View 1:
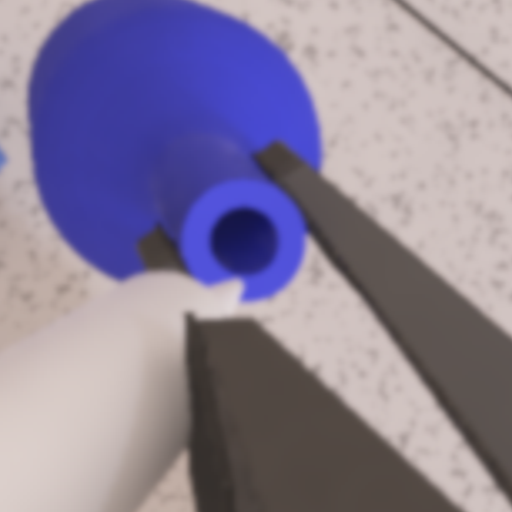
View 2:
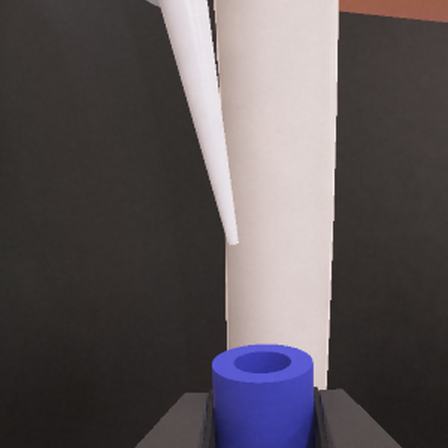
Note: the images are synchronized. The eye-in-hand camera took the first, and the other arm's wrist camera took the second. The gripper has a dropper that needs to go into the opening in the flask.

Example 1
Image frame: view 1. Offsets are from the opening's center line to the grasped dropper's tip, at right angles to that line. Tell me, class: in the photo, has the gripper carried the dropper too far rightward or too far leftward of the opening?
It has carried it too far leftward.
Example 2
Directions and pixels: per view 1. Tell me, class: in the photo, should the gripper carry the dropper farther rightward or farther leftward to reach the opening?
It should carry it farther rightward.
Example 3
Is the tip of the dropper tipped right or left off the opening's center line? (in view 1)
Right
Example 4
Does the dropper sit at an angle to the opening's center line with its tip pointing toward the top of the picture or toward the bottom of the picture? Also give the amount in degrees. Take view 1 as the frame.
Down, 5.9°
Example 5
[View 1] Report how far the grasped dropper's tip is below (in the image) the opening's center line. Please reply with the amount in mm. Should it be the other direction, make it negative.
1.1
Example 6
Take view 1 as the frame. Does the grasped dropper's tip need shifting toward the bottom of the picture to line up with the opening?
No
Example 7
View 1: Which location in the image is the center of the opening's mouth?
(244, 241)
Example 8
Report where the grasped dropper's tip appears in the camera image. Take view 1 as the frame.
(236, 286)
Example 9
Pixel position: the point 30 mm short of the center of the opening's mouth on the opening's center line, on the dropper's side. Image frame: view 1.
(293, 307)
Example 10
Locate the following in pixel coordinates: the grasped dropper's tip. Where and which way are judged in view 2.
(233, 244)
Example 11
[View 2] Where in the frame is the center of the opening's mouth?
(262, 361)
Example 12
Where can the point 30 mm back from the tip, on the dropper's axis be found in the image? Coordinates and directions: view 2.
(192, 42)
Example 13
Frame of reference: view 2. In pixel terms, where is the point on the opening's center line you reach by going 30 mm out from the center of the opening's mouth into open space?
(255, 150)
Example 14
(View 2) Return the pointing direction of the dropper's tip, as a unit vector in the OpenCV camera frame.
[0.21, 0.97, -0.11]
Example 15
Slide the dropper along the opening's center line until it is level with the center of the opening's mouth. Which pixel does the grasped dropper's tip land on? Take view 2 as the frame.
(238, 359)
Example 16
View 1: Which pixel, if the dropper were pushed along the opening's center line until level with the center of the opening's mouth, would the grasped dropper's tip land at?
(214, 250)
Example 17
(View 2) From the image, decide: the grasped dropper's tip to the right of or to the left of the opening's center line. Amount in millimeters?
Left, 3.5 mm
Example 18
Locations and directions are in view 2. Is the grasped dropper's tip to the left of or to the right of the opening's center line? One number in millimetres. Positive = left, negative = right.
3.5
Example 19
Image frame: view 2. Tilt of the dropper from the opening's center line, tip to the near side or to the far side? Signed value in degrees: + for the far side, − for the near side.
-15.3
